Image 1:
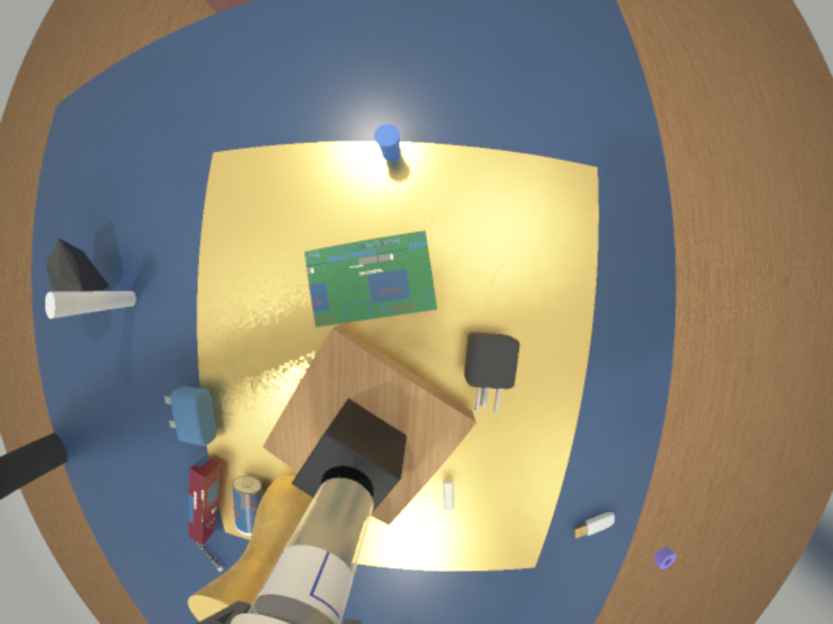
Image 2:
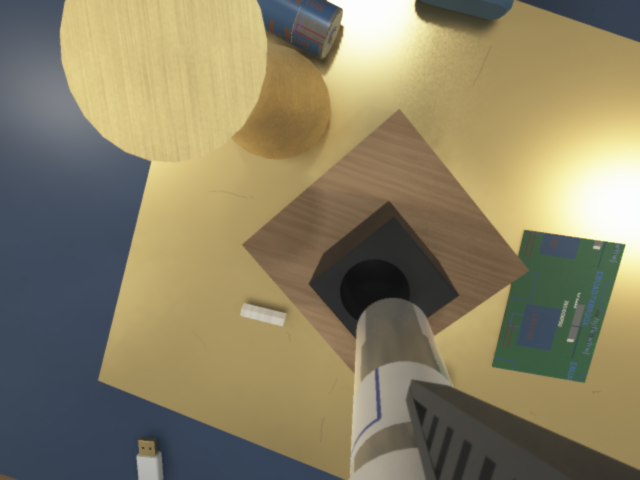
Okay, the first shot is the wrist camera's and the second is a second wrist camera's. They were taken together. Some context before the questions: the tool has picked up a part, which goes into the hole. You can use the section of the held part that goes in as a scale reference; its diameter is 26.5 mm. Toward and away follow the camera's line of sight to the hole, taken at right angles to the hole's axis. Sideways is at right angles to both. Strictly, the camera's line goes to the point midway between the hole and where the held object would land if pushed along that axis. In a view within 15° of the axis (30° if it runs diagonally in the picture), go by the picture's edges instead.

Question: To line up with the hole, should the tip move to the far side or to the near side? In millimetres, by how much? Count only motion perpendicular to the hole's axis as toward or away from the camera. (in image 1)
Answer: 9.5 mm to the far side

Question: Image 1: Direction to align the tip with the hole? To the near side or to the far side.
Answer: Far side

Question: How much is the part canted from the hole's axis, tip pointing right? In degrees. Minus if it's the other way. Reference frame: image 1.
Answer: 1

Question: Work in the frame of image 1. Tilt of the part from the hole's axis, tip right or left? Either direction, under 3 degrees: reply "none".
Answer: none

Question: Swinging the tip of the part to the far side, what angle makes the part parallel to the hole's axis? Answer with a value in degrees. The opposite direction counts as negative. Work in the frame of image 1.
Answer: -1

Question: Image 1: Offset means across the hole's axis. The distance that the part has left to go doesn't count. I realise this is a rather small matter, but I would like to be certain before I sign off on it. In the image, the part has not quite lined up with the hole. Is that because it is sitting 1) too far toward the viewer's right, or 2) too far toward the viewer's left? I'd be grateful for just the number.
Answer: 1
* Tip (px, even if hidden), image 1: (345, 500)
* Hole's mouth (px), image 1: (346, 488)
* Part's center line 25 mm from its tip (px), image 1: (331, 533)
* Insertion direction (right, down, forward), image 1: [0.03, -0.08, 1.00]
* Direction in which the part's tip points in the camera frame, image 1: [0.05, -0.06, 1.00]
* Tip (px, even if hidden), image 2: (392, 331)
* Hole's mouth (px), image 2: (374, 292)
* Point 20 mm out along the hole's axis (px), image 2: (374, 310)
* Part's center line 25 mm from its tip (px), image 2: (398, 365)
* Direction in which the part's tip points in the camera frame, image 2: [0.10, -0.20, 0.97]
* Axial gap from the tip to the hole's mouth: 22.2 mm
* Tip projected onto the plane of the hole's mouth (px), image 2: (390, 308)
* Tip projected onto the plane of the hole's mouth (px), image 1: (354, 476)
